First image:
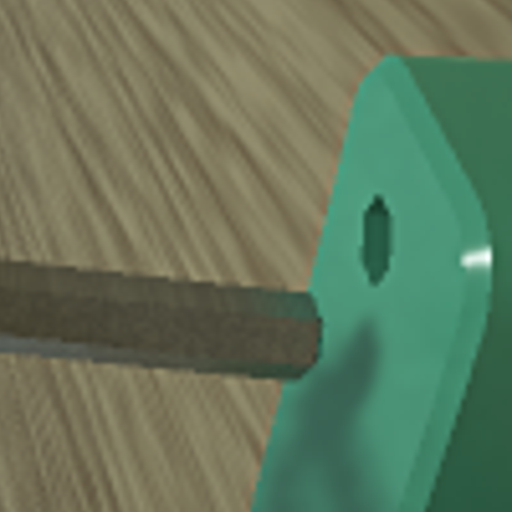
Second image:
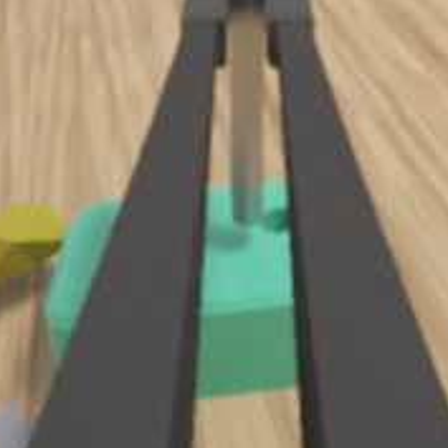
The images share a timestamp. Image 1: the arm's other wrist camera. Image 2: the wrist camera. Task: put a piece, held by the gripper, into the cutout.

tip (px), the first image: (309, 338)
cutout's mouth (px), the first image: (376, 241)
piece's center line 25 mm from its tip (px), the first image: (44, 310)
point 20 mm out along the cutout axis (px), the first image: (167, 237)
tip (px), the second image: (247, 217)
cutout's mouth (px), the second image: (277, 220)
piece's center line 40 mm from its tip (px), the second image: (247, 52)
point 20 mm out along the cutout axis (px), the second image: (269, 143)
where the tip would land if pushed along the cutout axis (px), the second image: (250, 242)
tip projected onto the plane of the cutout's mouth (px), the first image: (377, 338)
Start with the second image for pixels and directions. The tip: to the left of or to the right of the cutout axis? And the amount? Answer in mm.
left, 6.9 mm
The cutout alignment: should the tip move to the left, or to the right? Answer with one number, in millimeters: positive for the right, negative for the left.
6.9
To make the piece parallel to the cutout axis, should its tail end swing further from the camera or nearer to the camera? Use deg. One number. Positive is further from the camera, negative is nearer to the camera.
0.5
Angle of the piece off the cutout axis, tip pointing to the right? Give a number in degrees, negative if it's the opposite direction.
-6.3
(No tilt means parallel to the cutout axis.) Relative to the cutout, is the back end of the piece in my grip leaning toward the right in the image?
Yes
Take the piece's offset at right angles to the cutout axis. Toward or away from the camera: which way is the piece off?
Toward the camera
